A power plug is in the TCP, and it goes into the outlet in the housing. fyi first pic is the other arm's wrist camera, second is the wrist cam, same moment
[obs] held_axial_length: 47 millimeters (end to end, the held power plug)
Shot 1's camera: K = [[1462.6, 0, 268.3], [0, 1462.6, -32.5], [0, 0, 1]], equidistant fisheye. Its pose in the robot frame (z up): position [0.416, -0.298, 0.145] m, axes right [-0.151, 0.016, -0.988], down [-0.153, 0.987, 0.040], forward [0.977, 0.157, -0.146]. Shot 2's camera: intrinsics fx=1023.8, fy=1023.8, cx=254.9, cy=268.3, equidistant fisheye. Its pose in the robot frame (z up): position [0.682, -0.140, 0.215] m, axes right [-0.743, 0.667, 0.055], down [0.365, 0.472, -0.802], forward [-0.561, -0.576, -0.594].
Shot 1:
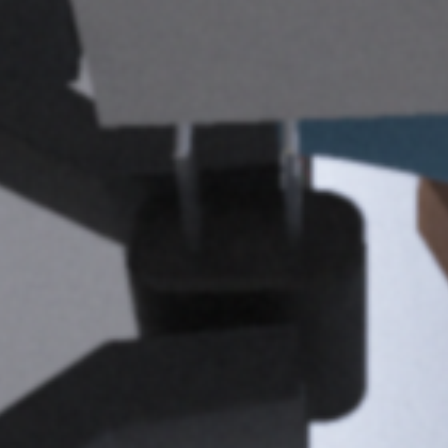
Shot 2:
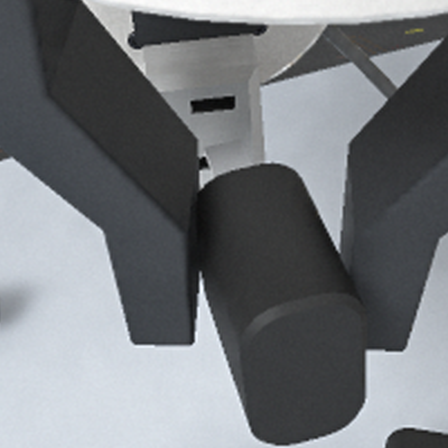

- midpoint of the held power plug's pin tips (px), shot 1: (235, 134)
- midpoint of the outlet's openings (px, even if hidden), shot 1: (217, 75)
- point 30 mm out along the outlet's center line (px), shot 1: (237, 225)
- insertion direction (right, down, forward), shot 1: [-0.06, -0.70, -0.71]
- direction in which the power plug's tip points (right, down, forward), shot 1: [-0.05, -0.81, -0.59]
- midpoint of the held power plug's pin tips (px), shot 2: (225, 174)
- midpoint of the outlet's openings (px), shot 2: (216, 133)
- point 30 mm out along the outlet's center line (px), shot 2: (230, 250)
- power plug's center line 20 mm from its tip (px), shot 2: (256, 251)
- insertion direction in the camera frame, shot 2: [-0.10, -0.70, 0.71]
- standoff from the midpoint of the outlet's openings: 10.0 mm
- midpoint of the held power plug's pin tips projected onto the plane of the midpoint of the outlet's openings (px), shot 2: (221, 139)
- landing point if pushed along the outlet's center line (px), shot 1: (229, 80)
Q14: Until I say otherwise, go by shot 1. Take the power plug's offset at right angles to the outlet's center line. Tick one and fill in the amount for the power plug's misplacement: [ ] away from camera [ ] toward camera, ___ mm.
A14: Toward camera, 0.9 mm
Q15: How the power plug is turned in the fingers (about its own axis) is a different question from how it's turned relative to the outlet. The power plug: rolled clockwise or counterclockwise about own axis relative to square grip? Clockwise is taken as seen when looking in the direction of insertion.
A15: counterclockwise
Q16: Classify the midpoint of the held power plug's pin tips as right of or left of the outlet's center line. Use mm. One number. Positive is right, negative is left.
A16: 1.3
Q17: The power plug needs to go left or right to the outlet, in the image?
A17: Left
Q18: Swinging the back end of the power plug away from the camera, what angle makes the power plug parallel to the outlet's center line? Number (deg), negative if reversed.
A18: 9
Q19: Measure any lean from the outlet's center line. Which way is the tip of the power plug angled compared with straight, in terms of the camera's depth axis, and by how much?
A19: Away from the camera, 9°
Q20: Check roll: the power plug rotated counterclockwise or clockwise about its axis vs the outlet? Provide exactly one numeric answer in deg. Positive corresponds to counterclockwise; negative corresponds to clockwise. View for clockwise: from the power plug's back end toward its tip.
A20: 1
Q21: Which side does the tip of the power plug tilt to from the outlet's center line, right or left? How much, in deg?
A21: 2° right
